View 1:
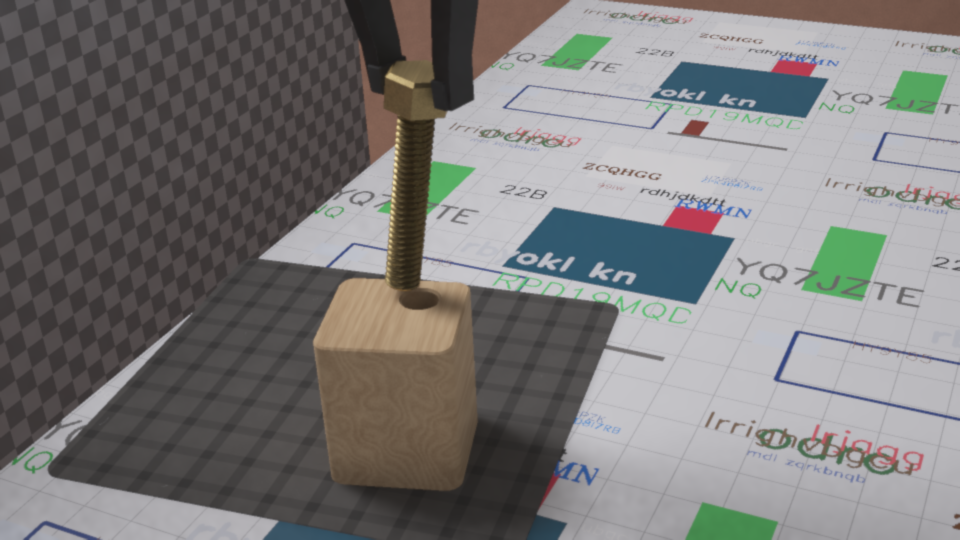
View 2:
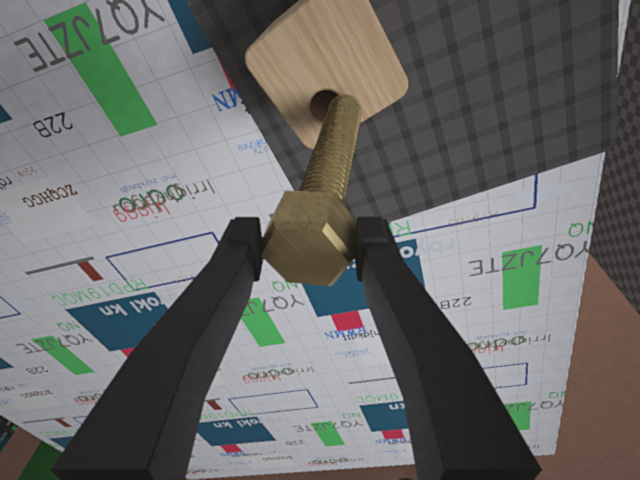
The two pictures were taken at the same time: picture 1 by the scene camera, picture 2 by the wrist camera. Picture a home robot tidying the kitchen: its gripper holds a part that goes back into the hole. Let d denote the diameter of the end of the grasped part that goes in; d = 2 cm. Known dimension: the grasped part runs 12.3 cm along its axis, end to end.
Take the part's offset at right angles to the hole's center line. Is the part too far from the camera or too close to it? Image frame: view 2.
Too close to the camera, by 1.2 mm.
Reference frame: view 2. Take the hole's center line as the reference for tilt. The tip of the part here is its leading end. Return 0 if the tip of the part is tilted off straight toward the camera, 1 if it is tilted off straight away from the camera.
0
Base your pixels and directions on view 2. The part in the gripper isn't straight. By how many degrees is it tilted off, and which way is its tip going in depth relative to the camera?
5°, tip toward the camera
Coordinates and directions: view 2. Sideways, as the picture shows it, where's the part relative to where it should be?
Too far right
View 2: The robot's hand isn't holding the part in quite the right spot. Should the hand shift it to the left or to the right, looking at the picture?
It should shift it to the left.
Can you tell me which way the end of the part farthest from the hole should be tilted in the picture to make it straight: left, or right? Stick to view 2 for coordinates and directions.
Right
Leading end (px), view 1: (402, 282)
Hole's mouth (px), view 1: (420, 298)
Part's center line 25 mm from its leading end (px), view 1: (406, 242)
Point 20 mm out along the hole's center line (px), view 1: (417, 266)
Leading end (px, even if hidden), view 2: (345, 109)
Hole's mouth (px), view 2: (325, 107)
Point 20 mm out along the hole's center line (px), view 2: (324, 119)
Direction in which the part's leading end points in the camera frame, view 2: [0.17, -0.68, 0.72]
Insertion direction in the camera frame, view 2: [0.05, -0.62, 0.78]
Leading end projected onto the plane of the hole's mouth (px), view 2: (345, 106)
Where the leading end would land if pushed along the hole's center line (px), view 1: (403, 292)
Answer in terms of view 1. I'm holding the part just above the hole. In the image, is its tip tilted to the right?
No
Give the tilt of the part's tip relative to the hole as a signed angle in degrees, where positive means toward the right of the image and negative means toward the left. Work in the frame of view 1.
-8°
